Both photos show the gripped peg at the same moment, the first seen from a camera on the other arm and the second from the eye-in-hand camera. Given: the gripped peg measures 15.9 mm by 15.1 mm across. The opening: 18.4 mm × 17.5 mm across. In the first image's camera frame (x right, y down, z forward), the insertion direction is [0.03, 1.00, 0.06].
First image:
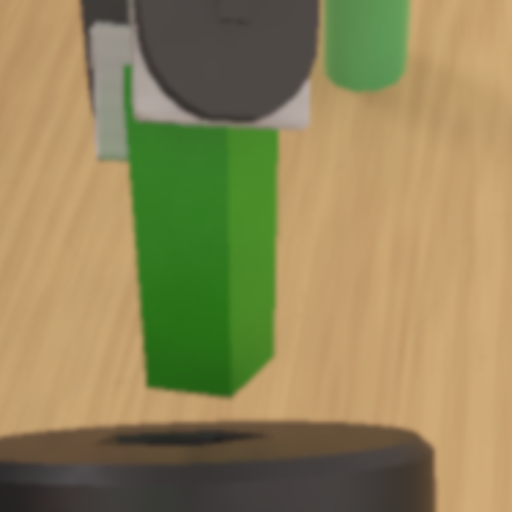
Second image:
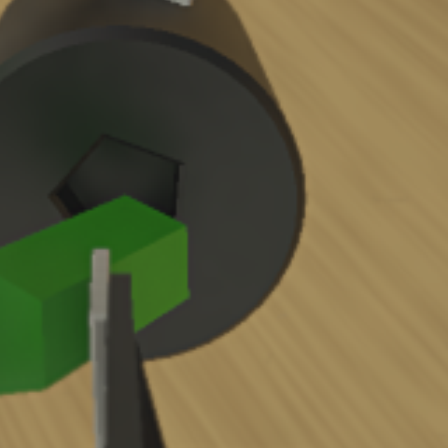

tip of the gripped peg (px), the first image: (203, 360)
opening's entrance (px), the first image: (179, 437)
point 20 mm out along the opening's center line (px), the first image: (173, 258)
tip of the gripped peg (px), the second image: (143, 254)
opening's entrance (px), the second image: (122, 200)
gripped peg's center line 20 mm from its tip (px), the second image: (58, 299)
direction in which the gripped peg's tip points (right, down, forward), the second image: [0.58, -0.10, 0.81]
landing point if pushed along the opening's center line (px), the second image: (141, 225)
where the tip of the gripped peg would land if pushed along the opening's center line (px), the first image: (205, 434)

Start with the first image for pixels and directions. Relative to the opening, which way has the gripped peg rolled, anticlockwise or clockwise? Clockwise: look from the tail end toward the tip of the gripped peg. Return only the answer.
anticlockwise

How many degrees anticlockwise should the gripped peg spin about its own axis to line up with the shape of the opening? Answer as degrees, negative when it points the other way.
-8

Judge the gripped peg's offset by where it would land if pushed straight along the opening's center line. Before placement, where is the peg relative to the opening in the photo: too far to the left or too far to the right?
It's too far to the right.

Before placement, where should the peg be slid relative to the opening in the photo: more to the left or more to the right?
It should be slid more to the left.

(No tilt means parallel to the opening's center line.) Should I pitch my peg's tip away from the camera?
No.

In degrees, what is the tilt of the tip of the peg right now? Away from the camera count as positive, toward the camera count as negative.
+33°

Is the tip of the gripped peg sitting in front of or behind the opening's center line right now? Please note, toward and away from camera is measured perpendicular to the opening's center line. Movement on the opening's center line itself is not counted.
behind

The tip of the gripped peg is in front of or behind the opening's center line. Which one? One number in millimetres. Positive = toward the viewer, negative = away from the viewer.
-3.7
